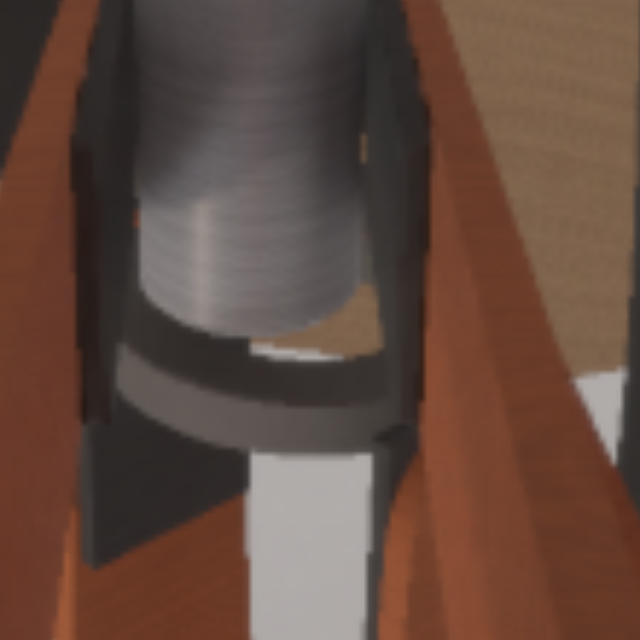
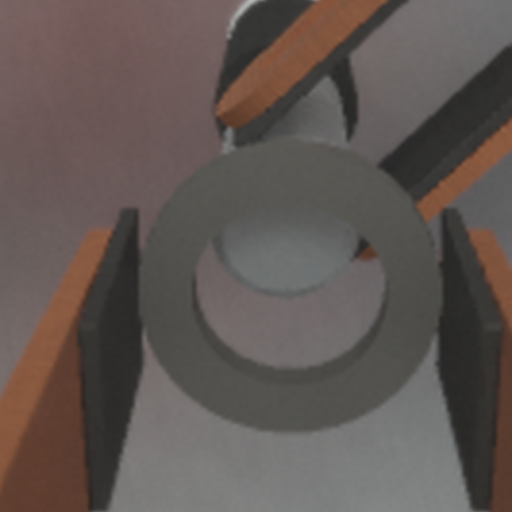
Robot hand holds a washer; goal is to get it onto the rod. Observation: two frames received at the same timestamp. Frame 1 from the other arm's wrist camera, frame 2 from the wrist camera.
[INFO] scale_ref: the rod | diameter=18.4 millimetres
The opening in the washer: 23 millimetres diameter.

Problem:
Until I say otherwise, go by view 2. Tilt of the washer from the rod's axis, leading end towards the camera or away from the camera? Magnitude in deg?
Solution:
1 deg away
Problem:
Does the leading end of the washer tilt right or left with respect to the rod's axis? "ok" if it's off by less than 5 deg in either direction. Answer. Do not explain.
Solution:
ok
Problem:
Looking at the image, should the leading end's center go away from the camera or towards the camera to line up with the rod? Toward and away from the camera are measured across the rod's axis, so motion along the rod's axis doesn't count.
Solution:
towards
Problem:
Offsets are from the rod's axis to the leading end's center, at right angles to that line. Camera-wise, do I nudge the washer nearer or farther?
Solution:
nearer
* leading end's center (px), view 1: [304, 288]
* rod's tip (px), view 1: [250, 289]
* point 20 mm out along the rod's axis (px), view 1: [249, 479]
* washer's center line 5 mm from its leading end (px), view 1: [301, 337]
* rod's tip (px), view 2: [285, 232]
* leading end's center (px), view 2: [290, 282]
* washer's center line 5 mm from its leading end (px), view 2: [289, 296]
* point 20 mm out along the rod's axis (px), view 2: [284, 293]
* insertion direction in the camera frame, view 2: [0.01, -0.18, 0.98]
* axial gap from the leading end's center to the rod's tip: 2.0 mm
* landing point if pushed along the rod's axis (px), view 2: [290, 276]
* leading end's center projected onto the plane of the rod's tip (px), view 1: [304, 268]
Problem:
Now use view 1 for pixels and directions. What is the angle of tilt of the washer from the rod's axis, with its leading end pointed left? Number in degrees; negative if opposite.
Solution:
-2
